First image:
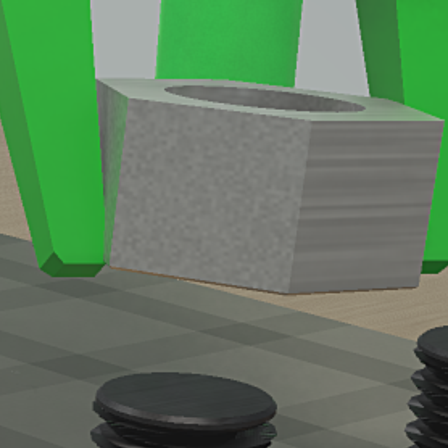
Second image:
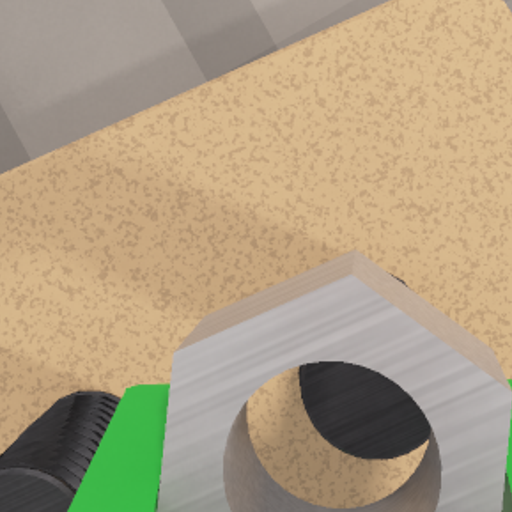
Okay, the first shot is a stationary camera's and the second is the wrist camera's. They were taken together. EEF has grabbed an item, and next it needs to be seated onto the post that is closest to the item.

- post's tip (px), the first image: (186, 394)
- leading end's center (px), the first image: (242, 262)
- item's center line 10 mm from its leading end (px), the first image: (255, 167)
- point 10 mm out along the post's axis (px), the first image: (194, 302)
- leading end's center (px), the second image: (339, 415)
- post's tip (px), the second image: (376, 383)
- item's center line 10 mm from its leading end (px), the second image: (334, 445)
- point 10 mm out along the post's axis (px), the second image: (381, 404)
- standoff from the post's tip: 14 mm
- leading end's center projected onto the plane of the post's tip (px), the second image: (337, 384)
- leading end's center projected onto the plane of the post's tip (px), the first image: (230, 393)

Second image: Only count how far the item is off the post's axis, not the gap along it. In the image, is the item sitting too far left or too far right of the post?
Left

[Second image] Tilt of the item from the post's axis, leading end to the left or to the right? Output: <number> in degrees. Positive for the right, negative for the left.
3.0

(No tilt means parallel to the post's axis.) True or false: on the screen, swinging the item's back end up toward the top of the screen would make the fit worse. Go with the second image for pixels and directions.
False

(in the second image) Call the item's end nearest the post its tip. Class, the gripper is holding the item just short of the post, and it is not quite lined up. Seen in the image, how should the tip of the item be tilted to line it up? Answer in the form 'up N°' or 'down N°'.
down 2.1°
